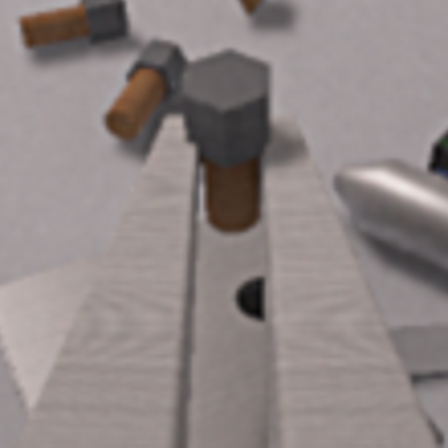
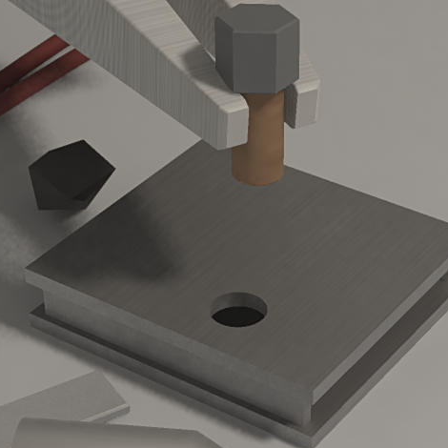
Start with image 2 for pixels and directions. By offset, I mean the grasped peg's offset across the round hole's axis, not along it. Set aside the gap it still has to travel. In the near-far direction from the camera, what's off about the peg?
It's too far from the camera.
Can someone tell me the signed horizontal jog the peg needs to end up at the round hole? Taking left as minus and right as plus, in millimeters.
-4.5 mm
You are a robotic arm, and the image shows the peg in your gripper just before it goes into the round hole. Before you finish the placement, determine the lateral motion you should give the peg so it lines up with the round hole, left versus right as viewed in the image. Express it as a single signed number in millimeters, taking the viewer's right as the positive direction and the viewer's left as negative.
-4.5 mm
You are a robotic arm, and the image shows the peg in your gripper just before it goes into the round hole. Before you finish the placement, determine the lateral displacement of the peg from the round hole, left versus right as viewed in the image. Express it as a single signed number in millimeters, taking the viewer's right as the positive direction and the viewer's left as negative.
+4.5 mm
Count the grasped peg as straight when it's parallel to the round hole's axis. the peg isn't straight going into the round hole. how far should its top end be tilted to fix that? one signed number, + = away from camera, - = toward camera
-4.5°
